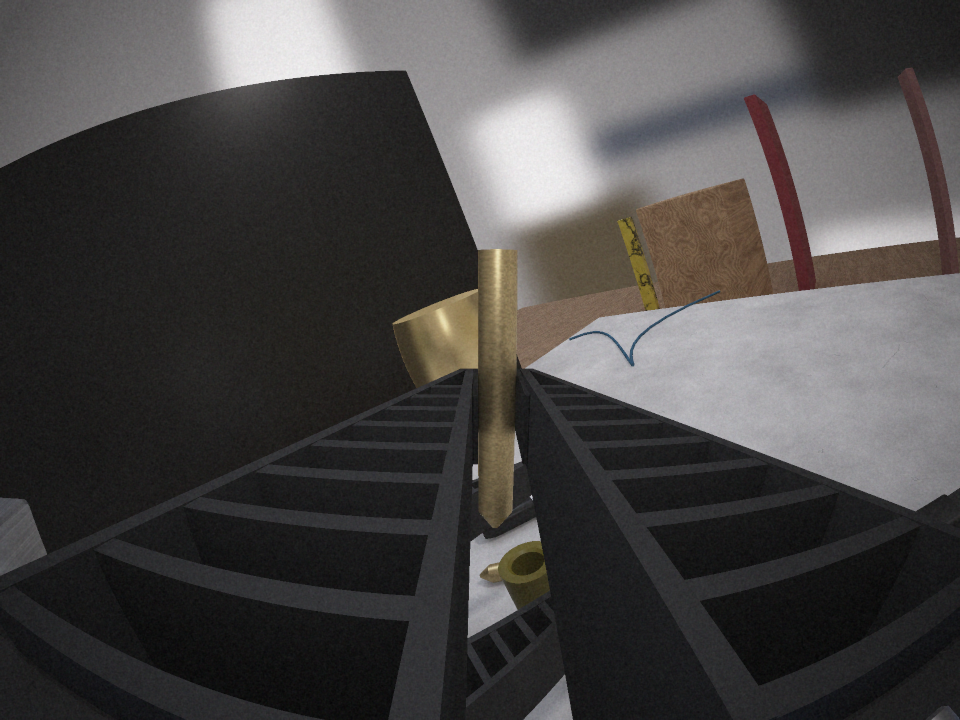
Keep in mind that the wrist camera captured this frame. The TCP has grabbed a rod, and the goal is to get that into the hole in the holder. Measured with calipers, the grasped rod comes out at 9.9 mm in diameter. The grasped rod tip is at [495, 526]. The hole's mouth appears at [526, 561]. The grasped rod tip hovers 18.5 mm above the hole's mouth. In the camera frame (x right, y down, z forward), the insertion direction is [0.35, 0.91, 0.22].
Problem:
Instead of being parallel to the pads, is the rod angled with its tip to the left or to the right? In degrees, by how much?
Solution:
0°
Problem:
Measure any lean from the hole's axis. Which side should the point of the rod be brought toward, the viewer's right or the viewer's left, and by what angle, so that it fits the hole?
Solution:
The viewer's right, 21°
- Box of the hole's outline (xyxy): [510, 549, 543, 573]
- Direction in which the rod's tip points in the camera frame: [0.00, 0.98, 0.20]
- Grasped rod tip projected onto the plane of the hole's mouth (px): [514, 568]
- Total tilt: 21°
